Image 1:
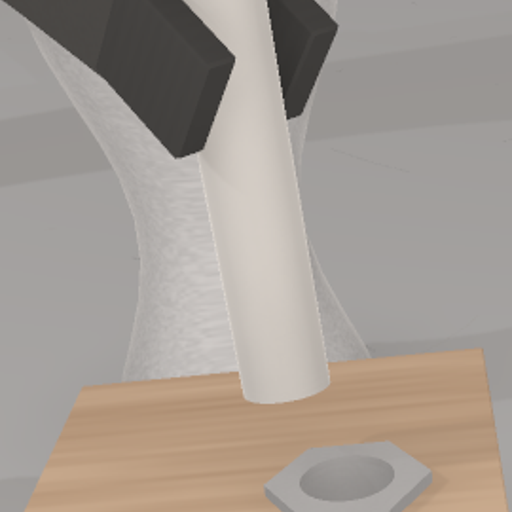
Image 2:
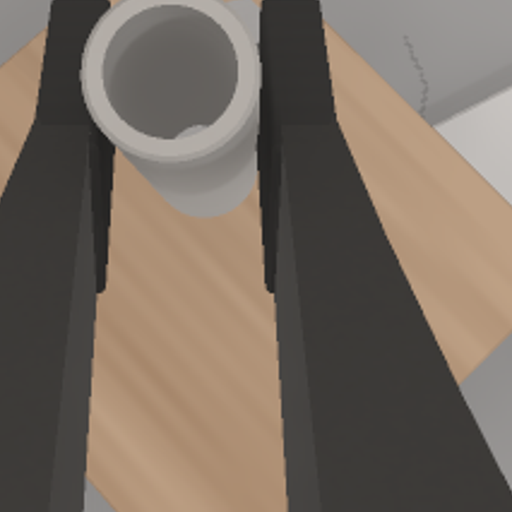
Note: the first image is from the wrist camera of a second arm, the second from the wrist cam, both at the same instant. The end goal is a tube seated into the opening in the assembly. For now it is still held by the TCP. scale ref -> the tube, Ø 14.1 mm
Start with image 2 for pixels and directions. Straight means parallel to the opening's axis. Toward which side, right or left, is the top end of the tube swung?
left
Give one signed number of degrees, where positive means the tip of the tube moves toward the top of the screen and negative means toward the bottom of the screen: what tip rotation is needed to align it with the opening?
-6
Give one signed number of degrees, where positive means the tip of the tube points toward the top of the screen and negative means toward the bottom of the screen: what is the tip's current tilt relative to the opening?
6
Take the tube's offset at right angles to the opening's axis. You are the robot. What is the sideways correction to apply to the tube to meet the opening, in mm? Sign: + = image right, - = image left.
+2.8 mm
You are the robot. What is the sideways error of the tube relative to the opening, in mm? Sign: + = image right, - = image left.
-2.8 mm
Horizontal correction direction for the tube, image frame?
right
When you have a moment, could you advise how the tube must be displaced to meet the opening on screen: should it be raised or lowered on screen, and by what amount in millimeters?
Raised, 14.5 mm
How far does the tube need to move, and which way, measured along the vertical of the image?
14.5 mm toward the top
